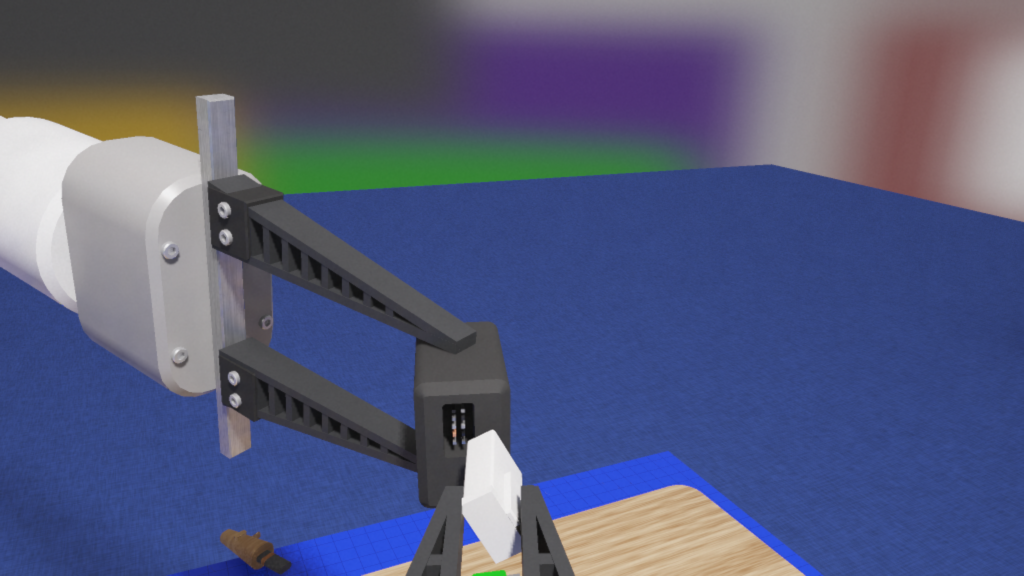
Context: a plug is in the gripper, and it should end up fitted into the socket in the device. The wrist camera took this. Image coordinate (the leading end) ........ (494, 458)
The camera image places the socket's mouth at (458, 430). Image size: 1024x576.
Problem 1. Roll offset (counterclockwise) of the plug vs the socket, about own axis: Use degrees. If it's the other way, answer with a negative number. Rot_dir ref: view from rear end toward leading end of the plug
28

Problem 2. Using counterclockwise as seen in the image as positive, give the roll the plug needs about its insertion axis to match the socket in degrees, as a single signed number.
-28

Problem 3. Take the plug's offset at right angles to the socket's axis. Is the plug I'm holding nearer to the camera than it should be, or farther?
It's farther than it should be.

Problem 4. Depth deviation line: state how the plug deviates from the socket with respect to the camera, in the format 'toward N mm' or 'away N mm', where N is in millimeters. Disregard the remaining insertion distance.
away 3.8 mm

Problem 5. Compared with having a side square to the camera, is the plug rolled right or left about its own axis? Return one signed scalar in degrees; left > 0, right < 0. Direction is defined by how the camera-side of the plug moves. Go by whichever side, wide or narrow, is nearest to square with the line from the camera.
30

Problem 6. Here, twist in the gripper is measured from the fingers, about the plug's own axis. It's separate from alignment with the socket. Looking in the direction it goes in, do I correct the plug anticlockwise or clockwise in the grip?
clockwise

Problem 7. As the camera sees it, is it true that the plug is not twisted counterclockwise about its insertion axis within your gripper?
No
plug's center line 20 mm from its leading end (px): (493, 516)
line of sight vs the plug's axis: 33°
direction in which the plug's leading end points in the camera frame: [-0.01, -0.34, 0.94]
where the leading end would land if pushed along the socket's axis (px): (492, 441)
